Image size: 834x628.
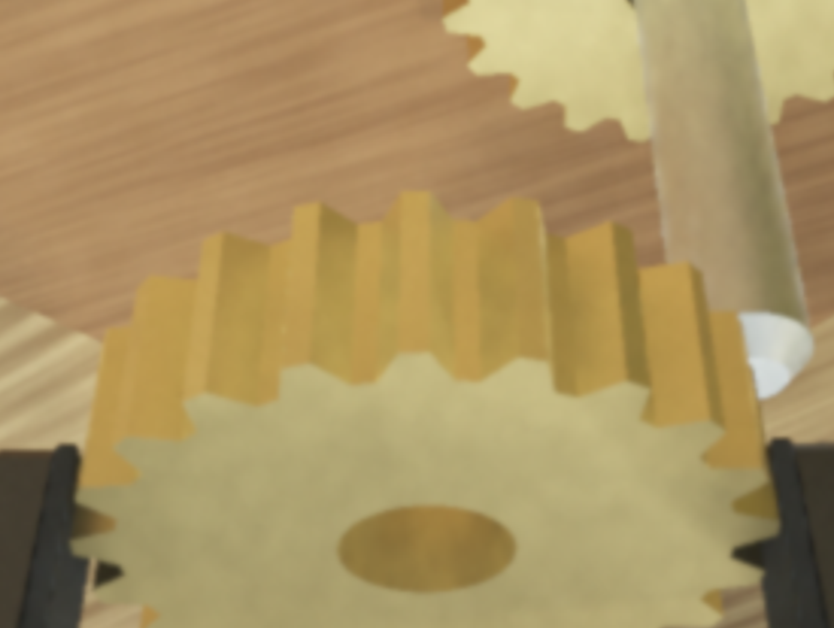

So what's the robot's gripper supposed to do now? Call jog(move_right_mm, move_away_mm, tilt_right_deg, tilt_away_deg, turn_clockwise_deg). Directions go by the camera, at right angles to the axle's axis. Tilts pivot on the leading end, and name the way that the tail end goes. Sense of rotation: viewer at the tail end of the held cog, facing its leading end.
jog(21.0, 5.1, 0, 0, 0)

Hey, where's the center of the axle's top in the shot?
[750, 379]

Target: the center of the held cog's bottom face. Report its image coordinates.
[427, 394]

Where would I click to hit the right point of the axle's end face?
[788, 376]

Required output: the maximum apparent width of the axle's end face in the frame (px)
76 px

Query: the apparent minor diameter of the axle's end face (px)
41 px

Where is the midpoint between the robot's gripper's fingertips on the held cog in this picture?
[426, 477]

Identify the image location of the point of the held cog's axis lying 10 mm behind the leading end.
[426, 547]

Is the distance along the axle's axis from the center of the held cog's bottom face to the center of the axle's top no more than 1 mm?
No

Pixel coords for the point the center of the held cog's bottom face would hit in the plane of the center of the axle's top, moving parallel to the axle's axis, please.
[427, 358]

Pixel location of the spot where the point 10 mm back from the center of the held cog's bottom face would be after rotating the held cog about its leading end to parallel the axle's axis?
[426, 547]

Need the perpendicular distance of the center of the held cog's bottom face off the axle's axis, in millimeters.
22 mm
